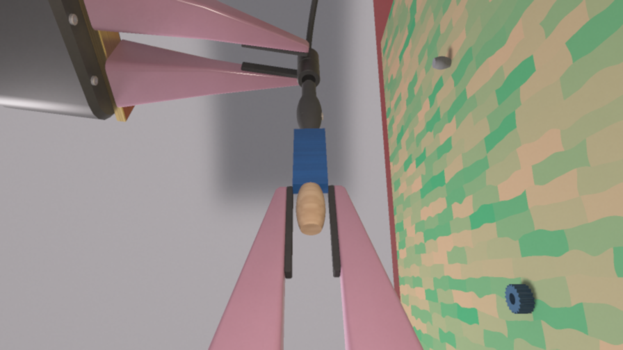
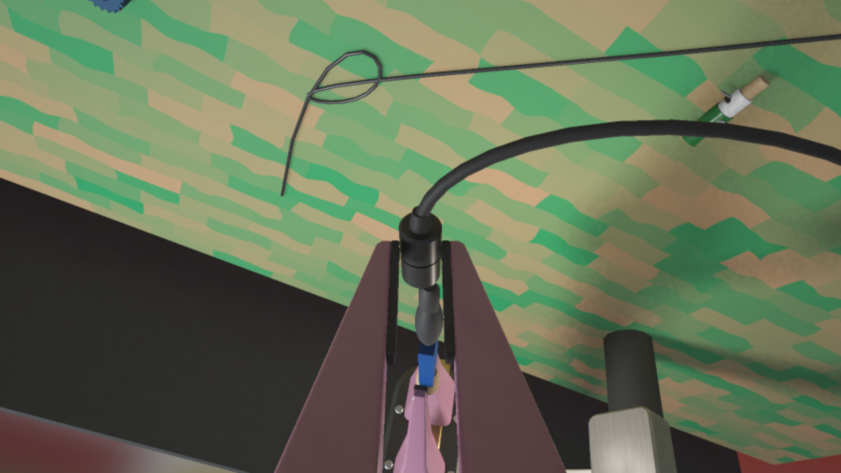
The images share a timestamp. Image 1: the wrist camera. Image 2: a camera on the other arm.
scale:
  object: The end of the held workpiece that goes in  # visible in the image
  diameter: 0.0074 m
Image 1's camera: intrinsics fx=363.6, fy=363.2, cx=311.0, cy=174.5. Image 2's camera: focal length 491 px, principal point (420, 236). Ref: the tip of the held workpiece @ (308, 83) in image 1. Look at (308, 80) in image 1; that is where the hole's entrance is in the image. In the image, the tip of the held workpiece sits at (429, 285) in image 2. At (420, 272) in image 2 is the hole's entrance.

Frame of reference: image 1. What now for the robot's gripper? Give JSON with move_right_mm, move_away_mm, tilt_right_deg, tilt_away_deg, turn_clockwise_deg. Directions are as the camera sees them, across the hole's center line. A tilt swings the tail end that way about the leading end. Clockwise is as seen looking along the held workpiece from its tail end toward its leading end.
{"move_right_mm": 0.0, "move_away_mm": 2.9, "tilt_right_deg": 0, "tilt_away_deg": 0, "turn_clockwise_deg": 0}
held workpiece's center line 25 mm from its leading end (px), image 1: (309, 114)
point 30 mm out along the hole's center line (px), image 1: (309, 115)
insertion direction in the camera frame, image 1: [-0.02, -0.75, 0.66]
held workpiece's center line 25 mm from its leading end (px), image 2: (428, 321)
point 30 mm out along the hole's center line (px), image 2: (421, 317)
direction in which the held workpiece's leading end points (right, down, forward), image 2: [-0.01, -0.62, -0.79]
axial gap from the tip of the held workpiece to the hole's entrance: 7.3 mm
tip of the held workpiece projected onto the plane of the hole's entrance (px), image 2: (429, 273)
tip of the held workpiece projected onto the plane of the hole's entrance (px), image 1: (308, 75)
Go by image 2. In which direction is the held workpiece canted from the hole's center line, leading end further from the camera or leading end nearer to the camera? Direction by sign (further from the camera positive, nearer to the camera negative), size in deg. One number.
0
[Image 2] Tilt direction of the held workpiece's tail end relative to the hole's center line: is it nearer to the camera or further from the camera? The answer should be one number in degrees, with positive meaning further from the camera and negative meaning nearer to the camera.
0
